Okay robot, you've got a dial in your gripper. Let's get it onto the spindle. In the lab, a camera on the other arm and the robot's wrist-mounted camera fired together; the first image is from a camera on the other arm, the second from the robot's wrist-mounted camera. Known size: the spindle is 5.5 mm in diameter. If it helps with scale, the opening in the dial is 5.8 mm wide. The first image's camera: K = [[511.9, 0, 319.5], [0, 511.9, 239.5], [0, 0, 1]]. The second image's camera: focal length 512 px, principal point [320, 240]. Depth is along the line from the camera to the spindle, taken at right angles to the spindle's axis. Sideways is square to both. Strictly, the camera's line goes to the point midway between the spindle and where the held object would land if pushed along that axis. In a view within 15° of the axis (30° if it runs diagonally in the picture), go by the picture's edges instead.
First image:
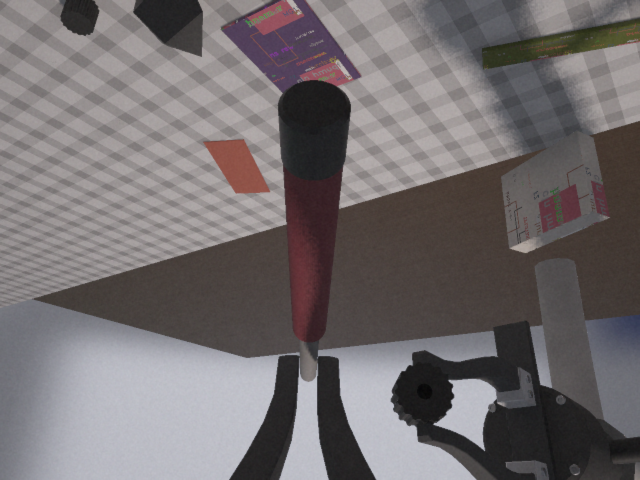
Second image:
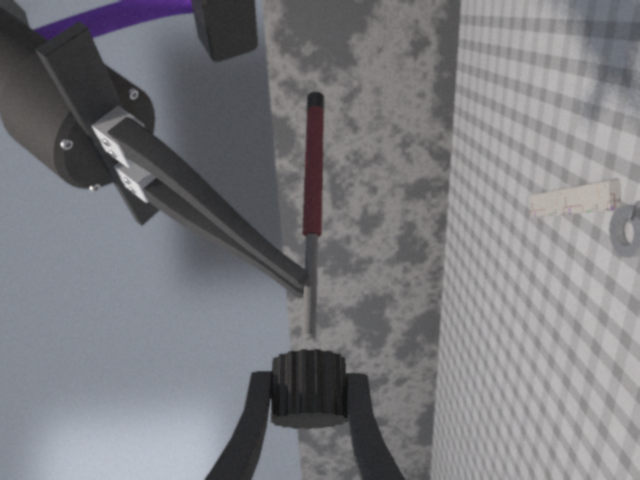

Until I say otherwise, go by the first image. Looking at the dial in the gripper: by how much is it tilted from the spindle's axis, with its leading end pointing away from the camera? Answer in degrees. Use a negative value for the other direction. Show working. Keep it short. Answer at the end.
Leading end at [424, 391]
10 mm back along its center line: [420, 396]
If it were straight, that would be at [419, 397]
The difference has a component of 1.5 px farther from the camera
At about 2.49 px/mm, that's 1.5 / 2.49 = 0.6 mm
Its rear end leans asin(0.6 / 10) = 3° that way, so its leading end points closer to the camera
So: -3
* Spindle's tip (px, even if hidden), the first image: [308, 374]
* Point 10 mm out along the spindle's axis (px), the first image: [308, 381]
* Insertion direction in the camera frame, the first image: [0.03, -0.49, -0.87]
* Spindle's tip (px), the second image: [309, 338]
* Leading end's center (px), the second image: [308, 361]
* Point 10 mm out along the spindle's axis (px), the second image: [308, 363]
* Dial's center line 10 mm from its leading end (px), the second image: [309, 394]
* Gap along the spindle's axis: 20.4 mm
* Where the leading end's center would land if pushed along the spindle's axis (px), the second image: [310, 297]
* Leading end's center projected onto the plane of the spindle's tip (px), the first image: [436, 377]
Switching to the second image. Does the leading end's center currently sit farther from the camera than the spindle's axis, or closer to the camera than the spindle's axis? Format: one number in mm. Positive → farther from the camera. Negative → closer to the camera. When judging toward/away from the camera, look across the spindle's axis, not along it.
-43.9
